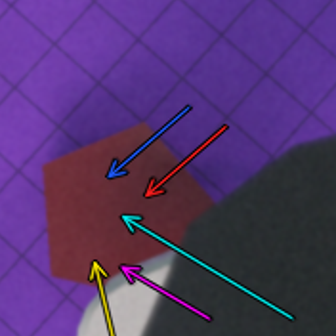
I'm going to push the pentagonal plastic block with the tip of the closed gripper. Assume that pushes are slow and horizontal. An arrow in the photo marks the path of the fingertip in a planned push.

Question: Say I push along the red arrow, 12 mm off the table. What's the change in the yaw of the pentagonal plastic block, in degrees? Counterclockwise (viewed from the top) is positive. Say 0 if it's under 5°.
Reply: 0
